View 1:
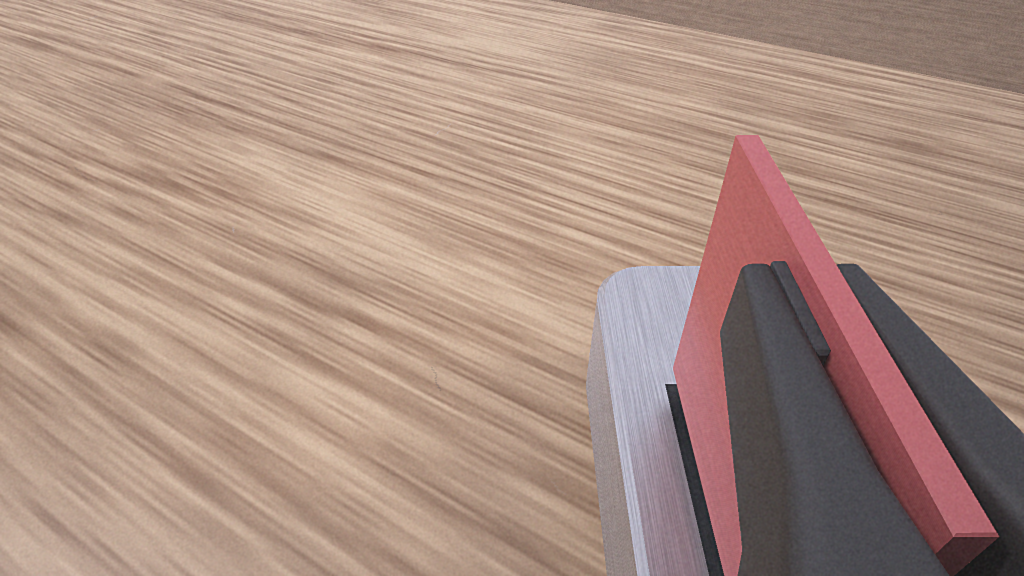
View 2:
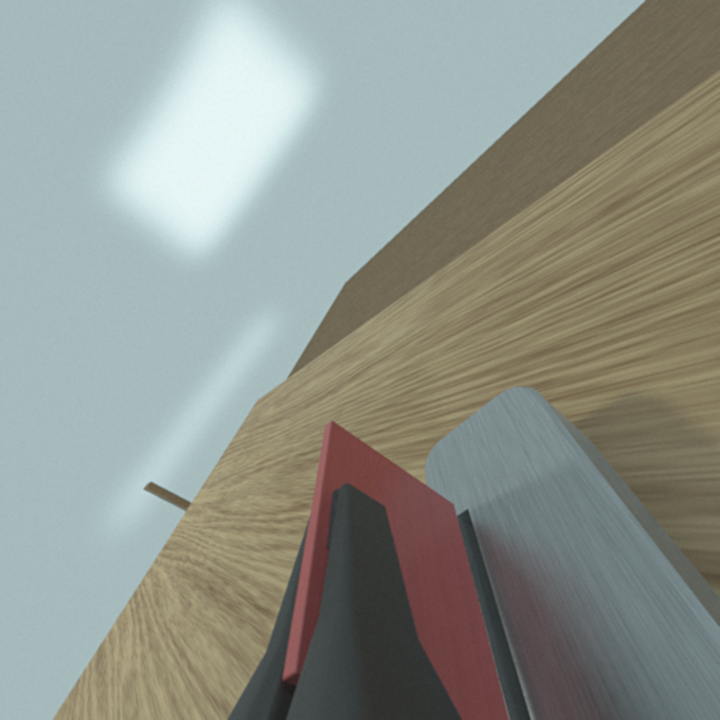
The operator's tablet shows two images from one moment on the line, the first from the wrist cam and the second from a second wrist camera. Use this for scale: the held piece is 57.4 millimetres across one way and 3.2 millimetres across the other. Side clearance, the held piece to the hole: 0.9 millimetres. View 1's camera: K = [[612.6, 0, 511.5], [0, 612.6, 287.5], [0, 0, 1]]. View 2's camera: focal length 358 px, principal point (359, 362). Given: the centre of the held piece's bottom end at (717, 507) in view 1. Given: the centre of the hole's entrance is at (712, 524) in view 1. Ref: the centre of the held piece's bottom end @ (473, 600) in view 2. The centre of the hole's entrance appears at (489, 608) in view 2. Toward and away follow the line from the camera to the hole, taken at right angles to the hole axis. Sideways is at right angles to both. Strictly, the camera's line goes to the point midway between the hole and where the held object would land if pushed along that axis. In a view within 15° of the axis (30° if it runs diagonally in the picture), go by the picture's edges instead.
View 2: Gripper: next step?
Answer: It's lined up and straight, so guide it straight in.
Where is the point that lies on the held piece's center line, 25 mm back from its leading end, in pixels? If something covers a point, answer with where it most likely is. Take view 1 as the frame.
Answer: (758, 414)
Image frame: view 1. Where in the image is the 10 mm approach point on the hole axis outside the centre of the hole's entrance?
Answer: (726, 494)
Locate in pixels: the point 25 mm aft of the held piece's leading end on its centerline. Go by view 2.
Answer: (402, 558)
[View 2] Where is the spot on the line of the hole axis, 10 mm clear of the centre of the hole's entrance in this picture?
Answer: (463, 593)
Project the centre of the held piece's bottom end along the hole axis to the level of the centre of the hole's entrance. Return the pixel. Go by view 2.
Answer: (487, 608)
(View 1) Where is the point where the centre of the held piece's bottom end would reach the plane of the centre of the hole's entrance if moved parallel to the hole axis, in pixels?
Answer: (709, 523)
